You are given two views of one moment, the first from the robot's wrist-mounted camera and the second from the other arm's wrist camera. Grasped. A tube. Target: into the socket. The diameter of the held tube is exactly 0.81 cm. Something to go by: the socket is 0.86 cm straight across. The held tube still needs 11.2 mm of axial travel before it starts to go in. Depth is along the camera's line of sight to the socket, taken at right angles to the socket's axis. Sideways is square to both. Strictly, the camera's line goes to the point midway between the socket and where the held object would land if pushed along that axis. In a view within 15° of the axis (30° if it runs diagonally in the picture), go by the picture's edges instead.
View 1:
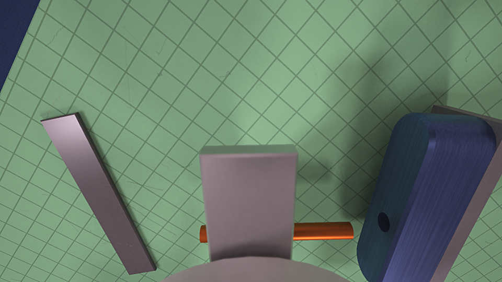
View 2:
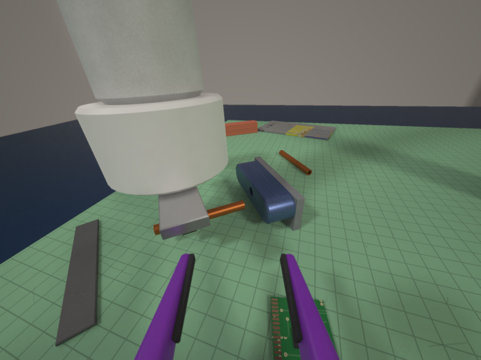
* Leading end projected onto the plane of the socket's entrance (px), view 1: (372, 231)
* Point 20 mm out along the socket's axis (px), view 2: (230, 196)
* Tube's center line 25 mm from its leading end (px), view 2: (215, 212)

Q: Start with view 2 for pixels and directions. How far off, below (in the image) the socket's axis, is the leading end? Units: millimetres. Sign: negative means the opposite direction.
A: 9.9

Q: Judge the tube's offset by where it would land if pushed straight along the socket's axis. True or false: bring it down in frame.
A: False
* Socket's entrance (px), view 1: (383, 222)

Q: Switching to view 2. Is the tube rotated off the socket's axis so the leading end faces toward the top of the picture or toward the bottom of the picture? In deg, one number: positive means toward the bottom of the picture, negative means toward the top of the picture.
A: -3
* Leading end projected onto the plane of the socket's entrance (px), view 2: (255, 201)

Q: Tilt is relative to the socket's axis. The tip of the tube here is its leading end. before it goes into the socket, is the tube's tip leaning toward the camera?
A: no
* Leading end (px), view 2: (243, 204)

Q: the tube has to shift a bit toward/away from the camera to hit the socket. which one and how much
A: away, 4.9 mm

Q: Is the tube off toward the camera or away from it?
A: toward
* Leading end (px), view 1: (349, 230)
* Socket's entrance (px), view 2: (251, 191)
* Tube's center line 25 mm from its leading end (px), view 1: (299, 231)
